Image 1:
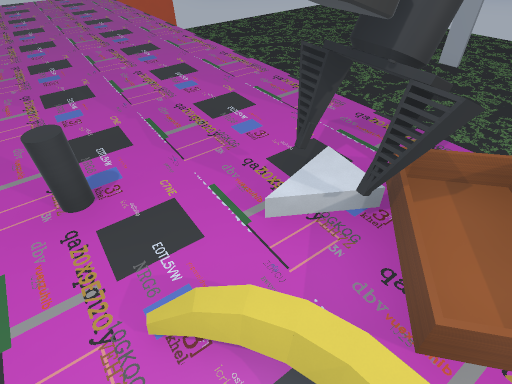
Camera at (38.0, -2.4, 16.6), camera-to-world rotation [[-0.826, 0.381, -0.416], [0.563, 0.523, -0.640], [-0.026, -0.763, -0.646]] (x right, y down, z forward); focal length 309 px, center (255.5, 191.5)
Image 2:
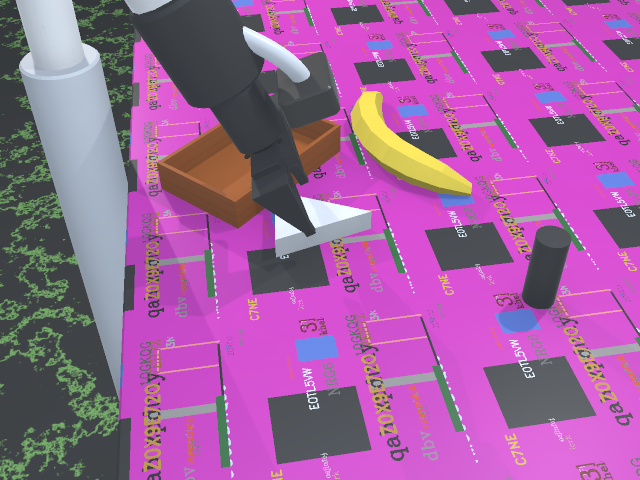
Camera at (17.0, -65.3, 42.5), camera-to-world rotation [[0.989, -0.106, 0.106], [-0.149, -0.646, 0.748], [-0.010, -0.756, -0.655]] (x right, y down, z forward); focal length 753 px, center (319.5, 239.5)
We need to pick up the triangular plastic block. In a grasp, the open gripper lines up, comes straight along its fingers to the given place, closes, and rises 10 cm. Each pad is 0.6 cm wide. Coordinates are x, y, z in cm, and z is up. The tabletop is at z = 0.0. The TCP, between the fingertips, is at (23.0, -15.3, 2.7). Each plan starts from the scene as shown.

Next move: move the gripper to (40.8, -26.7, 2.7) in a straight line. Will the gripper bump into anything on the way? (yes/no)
no

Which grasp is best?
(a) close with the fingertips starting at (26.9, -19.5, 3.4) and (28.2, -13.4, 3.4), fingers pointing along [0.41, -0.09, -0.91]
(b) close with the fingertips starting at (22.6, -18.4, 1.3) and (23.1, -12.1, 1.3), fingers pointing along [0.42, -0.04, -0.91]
(b)

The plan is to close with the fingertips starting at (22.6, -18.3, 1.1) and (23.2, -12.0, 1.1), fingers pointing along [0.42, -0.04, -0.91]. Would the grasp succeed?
Yes

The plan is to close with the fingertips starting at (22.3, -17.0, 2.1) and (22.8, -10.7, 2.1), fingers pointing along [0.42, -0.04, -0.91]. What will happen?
A finger hits the triangular plastic block on the way in.

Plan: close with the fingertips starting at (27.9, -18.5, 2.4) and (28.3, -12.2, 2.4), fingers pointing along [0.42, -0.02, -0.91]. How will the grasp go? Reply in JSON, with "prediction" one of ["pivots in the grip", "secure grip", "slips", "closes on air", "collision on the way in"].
{"prediction": "closes on air"}

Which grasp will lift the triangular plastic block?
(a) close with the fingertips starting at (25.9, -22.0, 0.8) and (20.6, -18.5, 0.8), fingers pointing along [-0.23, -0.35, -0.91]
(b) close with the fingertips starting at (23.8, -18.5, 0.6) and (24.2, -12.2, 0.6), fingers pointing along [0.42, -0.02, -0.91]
(b)

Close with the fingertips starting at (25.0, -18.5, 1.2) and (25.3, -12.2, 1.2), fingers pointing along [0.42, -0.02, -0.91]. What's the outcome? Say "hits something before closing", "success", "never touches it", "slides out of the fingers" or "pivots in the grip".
success
